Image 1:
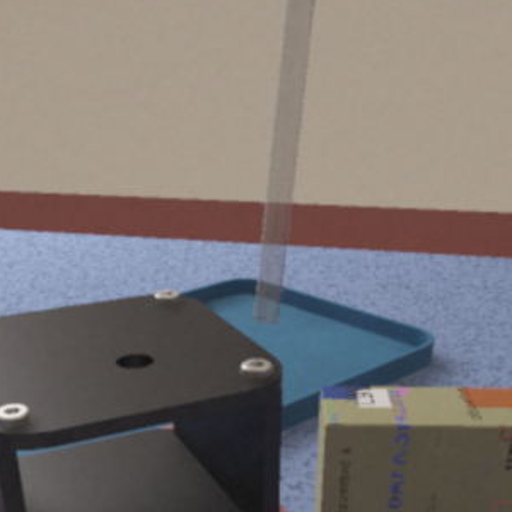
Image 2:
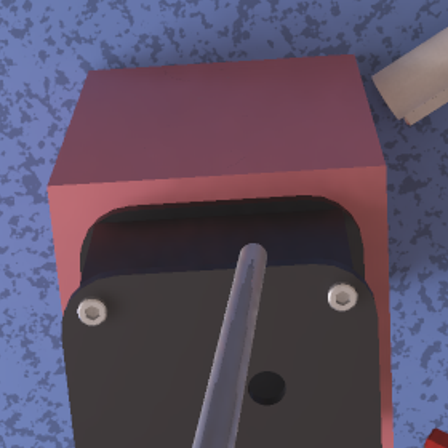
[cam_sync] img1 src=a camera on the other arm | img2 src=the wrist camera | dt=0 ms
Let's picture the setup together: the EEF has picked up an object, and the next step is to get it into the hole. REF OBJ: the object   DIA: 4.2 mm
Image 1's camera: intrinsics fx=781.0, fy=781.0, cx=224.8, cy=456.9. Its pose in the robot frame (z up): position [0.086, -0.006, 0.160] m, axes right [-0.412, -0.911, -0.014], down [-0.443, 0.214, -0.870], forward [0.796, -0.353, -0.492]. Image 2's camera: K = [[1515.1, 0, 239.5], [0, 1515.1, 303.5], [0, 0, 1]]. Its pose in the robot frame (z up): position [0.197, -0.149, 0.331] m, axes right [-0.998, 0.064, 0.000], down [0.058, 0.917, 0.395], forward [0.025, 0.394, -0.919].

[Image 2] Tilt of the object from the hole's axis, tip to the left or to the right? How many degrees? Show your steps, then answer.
Tip at x=253, y=256
50 mm back along its center line: x=232, y=356
If it were straight, that would be at x=256, y=405
The difference has a component of 22.5 px to the left
At about 8.19 px/mm, that's 22.5 / 8.19 = 2.7 mm
Its back end leans asin(2.7 / 50) = 3° that way, so its tip points to the right
Answer: Right, 3°
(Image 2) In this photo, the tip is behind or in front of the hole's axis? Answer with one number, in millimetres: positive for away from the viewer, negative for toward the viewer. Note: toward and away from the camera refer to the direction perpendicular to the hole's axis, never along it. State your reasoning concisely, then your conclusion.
Image 2: tip at x=253, y=256, hole at x=267, y=388
Image 1: tip at x=266, y=320, hole at x=134, y=361
Let g be the gap along the axis, d the offset away from image 2's camera, and s the offset to the right in image 2
s ≈ -1.5 mm
In image 2 it looks -20.2 mm out along the axis: 0.45 g + 0.89 d + 0.01 s = -20.2
In image 1 it looks 5.5 mm out along the axis: 0.93 g - 0.1 d - 0.36 s = 5.5
Solving: g = 2.7 mm, d = -24.1 mm
Answer: -24.1
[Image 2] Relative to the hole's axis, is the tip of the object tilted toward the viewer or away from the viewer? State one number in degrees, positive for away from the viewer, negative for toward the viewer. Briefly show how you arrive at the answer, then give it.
Tip at x=253, y=256
50 mm back along its center line: x=232, y=356
If it were straight, that would be at x=256, y=405
The difference has a component of 48.0 px toward the viewer
At about 7.36 px/mm, that's 48.0 / 7.36 = 6.5 mm
Its back end leans asin(6.5 / 50) = 7° that way, so its tip points away from the viewer
Answer: 7
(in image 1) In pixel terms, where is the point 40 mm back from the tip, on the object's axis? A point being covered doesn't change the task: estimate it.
x=294, y=58
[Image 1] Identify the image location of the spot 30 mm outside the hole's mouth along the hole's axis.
x=119, y=164
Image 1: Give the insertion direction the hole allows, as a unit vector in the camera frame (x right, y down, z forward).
[0.01, 0.87, 0.49]
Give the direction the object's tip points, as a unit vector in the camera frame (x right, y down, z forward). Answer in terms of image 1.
[-0.09, 0.91, 0.40]
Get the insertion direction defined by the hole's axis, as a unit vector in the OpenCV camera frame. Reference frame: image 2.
[0.00, -0.40, 0.92]
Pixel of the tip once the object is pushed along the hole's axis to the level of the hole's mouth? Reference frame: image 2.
x=253, y=250
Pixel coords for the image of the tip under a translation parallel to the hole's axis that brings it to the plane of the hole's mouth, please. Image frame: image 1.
x=265, y=335
